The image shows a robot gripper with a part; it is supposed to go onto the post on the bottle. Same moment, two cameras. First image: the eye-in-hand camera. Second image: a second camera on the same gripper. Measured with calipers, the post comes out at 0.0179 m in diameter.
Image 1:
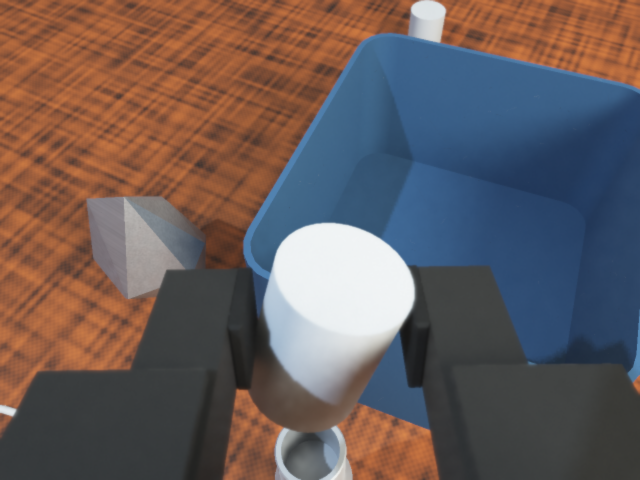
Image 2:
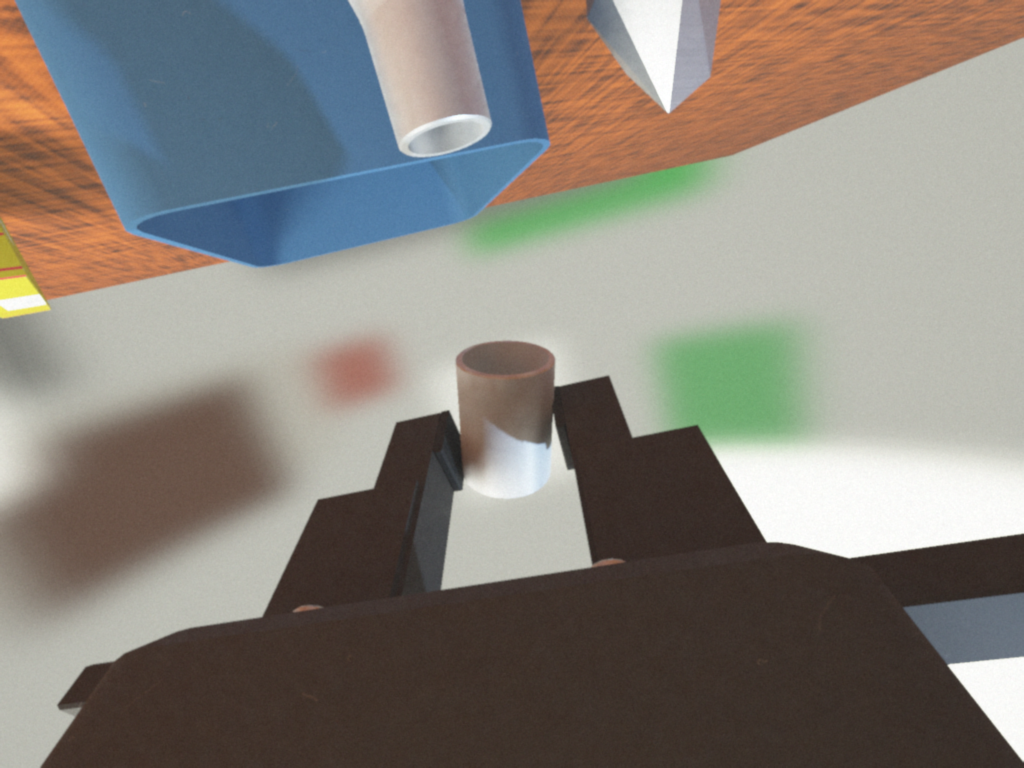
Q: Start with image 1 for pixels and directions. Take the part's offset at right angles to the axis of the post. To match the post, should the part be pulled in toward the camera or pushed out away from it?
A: Pulled in
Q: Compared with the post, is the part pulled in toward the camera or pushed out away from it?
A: Pushed out
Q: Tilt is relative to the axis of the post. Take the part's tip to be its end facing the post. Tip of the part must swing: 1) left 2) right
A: 2
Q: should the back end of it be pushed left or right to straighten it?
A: left
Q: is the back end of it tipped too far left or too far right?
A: right
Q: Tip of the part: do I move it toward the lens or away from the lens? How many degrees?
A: Away from the lens, 7°
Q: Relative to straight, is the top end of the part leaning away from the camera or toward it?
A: It leans 7 degrees away from the camera.
